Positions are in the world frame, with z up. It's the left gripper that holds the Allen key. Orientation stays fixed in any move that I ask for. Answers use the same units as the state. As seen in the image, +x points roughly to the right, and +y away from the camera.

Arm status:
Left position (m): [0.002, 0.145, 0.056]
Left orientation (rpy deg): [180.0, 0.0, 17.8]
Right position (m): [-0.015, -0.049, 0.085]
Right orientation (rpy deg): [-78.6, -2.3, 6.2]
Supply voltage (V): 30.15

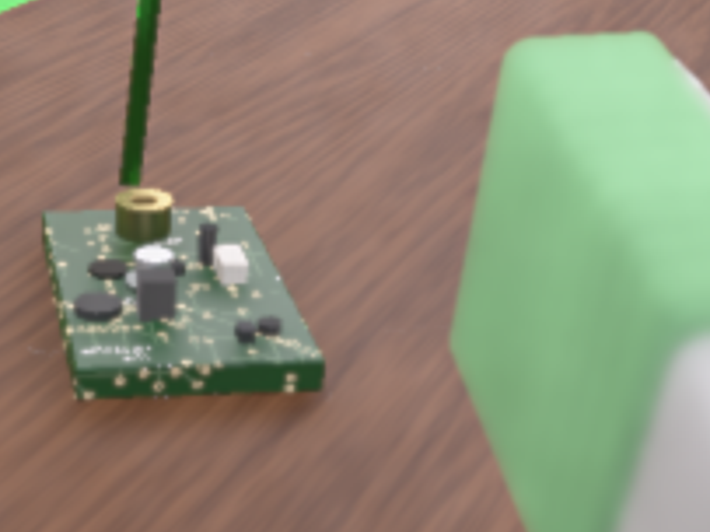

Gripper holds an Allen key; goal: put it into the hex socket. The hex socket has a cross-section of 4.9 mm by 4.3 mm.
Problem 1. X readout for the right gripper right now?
-0.015
